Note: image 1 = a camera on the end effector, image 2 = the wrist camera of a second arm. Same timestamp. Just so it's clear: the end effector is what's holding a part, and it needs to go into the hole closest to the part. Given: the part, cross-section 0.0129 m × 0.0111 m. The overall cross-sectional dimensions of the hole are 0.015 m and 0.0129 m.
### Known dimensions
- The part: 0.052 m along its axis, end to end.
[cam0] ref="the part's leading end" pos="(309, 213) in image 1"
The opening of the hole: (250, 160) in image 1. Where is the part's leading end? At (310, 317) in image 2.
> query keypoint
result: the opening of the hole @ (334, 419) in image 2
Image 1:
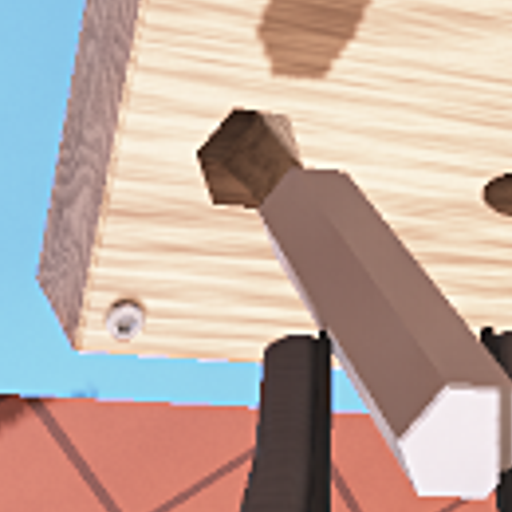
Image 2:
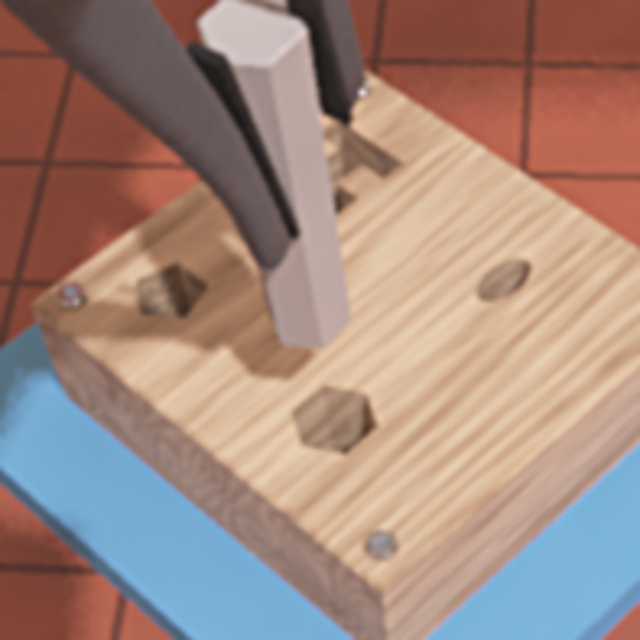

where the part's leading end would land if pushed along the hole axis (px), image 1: (245, 149)
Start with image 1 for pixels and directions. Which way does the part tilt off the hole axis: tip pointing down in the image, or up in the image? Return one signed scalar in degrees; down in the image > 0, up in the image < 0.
-1
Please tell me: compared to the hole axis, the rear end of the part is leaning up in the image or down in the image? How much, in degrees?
down, 1°
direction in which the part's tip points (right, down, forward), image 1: [-0.29, -0.46, 0.84]
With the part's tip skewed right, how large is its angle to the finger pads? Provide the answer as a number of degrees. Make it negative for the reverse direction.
-17
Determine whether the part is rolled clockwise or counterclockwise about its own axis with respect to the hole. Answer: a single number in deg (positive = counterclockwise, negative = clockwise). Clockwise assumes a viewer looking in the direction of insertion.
4
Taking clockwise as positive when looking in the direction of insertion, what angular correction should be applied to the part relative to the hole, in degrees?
4°
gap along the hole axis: 23.3 mm
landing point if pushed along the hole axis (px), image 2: (324, 418)
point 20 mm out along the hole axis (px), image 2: (323, 333)
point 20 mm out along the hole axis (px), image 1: (304, 214)
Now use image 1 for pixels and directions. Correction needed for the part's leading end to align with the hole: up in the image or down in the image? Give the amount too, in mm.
down, 1.6 mm
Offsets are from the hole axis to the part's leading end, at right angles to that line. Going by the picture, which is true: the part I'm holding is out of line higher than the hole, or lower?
higher
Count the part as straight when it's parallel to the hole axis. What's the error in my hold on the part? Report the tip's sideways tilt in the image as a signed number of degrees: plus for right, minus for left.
5°
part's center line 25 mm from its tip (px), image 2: (285, 196)
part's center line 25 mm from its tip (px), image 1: (374, 307)
